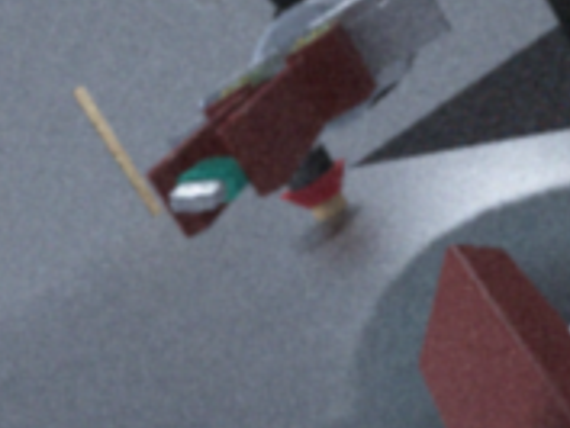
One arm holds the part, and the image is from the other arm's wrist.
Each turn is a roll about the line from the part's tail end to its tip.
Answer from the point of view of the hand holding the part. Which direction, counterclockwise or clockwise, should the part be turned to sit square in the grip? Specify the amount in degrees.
clockwise, 24°
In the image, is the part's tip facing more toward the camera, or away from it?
toward
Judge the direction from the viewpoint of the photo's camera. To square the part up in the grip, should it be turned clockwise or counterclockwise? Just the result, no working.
counterclockwise
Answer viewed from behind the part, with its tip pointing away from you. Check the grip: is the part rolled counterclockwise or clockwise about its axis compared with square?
counterclockwise
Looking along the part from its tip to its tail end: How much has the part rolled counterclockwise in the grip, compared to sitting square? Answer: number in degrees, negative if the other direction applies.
-24
